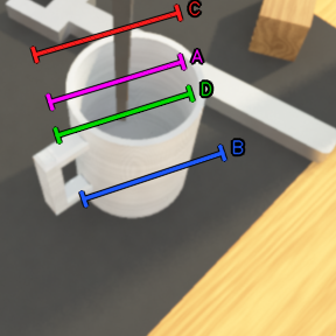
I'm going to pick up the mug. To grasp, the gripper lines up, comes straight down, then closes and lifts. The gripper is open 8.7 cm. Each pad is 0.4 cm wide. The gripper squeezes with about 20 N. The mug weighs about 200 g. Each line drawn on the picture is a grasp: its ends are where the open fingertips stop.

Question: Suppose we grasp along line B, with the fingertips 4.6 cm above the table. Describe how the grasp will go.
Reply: It slips out as the fingers close.
